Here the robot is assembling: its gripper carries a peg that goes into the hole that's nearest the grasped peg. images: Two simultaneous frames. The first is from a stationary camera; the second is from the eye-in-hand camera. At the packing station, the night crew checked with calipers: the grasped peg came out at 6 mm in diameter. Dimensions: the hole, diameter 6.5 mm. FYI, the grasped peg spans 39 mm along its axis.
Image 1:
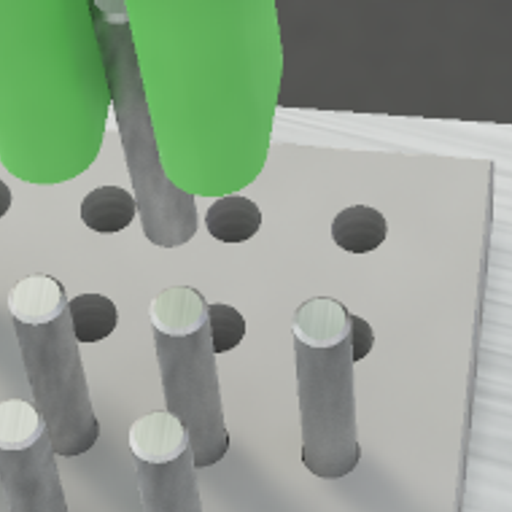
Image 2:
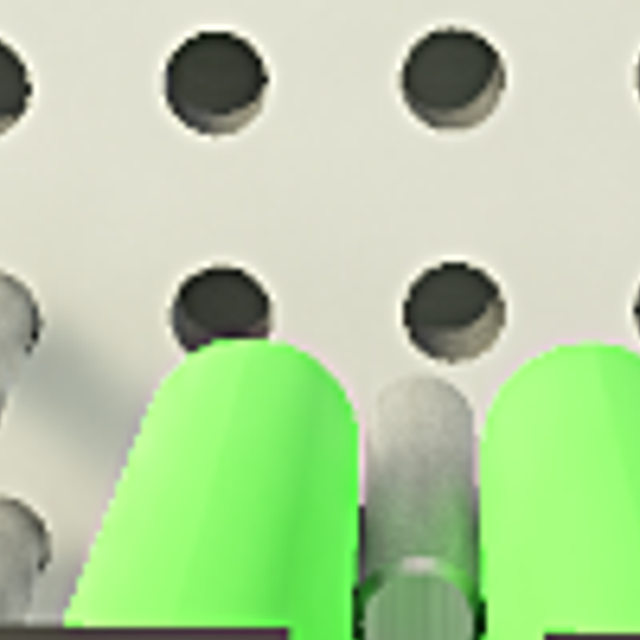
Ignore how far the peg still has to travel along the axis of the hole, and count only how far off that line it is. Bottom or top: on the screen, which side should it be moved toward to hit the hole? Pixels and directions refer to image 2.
top
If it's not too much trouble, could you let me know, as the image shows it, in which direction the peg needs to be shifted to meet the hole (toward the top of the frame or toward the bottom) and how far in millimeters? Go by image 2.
Toward the top of the frame, 1.8 mm
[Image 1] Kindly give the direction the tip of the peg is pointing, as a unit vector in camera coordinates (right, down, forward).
[0.07, 0.42, 0.90]
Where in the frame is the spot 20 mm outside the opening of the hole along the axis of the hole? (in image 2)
(471, 380)
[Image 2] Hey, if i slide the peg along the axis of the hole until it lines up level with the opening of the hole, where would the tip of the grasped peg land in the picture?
(407, 341)
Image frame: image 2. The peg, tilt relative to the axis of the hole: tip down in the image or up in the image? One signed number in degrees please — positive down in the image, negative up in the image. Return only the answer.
0
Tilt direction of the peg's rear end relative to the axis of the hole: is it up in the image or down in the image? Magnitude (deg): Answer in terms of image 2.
0°
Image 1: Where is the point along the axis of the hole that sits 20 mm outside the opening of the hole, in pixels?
(203, 230)
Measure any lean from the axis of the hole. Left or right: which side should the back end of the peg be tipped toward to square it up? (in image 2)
Right
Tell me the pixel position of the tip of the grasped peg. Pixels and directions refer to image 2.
(420, 424)
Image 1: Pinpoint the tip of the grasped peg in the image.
(171, 226)
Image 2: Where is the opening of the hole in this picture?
(454, 313)
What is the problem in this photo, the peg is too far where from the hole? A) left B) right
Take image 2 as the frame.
A
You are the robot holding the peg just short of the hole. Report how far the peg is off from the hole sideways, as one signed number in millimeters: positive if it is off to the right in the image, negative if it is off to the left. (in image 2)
-2.9 mm
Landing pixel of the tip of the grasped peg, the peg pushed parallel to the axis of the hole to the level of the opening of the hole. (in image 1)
(188, 339)
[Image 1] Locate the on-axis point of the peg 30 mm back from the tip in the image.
(131, 51)
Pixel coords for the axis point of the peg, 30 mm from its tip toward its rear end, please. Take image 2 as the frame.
(418, 570)
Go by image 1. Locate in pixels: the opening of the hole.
(216, 328)
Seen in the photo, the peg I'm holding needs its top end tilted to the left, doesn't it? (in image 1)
No
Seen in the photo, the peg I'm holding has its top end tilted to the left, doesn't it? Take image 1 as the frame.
Yes
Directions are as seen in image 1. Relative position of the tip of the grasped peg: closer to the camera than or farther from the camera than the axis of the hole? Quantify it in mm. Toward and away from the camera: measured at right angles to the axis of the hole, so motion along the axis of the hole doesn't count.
closer, 0.9 mm
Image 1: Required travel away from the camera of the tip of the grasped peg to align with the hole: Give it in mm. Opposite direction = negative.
0.9
